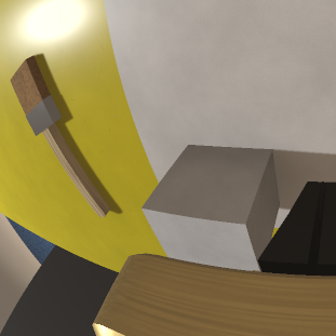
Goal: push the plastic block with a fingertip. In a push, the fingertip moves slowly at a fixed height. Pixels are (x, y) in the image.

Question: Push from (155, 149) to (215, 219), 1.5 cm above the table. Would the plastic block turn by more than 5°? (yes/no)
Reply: yes
